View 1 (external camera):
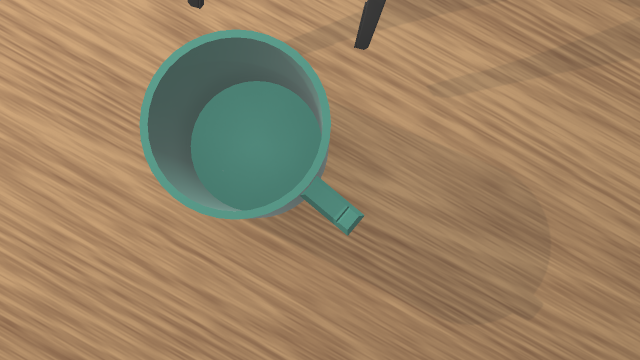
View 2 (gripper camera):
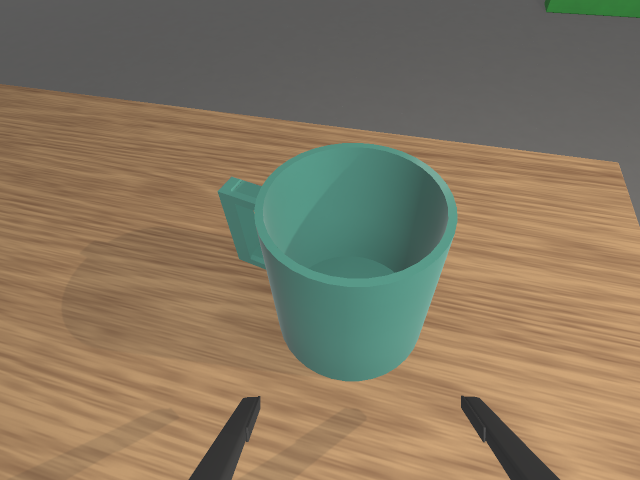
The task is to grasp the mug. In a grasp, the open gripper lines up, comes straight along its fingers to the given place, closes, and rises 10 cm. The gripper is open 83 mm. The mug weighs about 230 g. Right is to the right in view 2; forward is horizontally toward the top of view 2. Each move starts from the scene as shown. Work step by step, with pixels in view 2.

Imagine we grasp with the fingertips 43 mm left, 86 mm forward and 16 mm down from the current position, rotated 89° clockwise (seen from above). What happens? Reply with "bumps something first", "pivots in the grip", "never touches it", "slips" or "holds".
Open fingertips: [280, 211] and [270, 324]
Their height above the table: 17 mm
Way in: clear.
The fingers overlap it by 31 mm from their tips.
Width at the pads: 21 mm
Once gripped, the pads press on it head-on.
Weight: about 230 g
Center of mass: [340, 270]
The pads can hold that.
Answer: holds

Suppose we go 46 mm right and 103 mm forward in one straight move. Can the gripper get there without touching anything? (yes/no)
Path of the gripper's tip: [359, 401] to [427, 218]
Height above the table: 33 mm to 33 mm
After 33 mm, a finger hits the mug at [295, 330].
Answer: no

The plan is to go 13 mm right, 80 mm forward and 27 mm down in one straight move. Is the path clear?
Path of the gripper's tip: [359, 401] to [371, 278]
Height above the table: 33 mm to 6 mm
After 42 mm, a finger hits the mug at [284, 326].
Answer: No.
